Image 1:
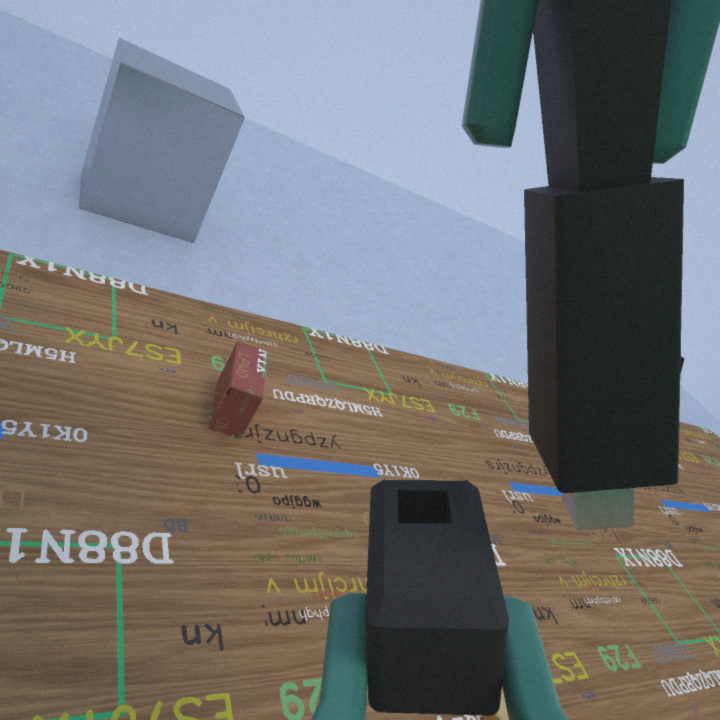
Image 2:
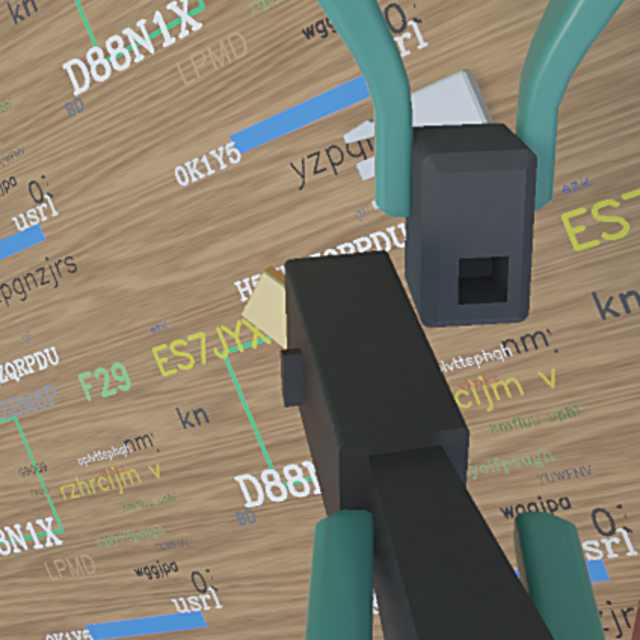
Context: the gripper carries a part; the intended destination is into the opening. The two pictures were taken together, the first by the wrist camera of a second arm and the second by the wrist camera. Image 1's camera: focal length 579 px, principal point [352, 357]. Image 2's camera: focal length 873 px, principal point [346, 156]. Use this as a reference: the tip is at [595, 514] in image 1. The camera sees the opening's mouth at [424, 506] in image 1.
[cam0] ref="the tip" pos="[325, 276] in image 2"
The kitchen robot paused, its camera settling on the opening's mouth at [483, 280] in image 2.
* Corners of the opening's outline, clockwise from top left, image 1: [397, 490], [447, 490], [452, 523], [398, 523]
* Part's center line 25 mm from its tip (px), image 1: [595, 356]
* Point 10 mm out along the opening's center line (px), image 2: [499, 309]
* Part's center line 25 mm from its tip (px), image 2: [358, 372]
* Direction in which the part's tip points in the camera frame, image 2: [-0.20, -0.38, 0.90]
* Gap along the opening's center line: 0.9 mm
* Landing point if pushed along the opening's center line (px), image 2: [324, 273]
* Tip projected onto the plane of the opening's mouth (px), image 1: [594, 518]

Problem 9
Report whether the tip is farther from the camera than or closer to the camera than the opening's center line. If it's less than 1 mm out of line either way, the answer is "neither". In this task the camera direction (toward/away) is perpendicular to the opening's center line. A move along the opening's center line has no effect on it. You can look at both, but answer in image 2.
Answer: Closer

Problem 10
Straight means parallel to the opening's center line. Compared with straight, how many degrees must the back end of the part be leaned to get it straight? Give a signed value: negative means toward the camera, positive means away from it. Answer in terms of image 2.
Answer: -7°

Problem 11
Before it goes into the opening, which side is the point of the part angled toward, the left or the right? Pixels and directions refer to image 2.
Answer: It's angled toward the left.

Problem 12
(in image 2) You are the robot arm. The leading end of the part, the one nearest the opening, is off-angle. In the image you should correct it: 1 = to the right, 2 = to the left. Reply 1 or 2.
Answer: 1

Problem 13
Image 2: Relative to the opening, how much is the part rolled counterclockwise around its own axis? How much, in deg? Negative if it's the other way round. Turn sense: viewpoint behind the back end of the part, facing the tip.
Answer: 0

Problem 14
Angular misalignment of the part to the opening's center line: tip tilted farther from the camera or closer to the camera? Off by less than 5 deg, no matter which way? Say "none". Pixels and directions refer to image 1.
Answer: none

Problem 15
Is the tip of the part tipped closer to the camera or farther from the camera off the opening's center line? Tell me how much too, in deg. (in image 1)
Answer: 4 deg closer
